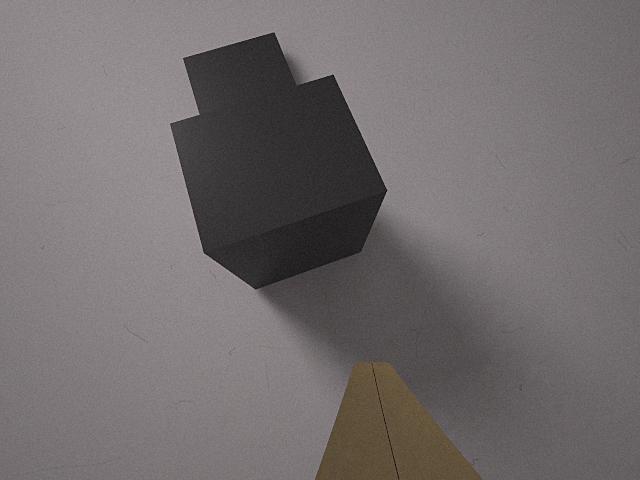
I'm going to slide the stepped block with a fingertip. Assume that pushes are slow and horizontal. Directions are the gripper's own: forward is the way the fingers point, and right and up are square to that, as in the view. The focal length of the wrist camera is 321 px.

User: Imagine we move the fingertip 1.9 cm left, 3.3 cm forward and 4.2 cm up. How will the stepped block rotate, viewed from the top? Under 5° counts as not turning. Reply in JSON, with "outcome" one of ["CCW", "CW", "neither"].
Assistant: {"outcome": "neither"}

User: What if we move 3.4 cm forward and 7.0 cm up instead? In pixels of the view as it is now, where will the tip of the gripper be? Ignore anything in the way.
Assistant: [366, 101]

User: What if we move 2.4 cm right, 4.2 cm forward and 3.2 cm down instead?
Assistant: [407, 356]

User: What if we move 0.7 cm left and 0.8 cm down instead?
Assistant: [345, 389]

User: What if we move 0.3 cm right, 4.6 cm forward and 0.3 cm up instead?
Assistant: [363, 280]

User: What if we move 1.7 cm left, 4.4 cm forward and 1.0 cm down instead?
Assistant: [313, 310]

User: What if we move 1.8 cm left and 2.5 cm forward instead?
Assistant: [309, 315]

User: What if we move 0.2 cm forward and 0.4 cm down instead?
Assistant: [368, 374]
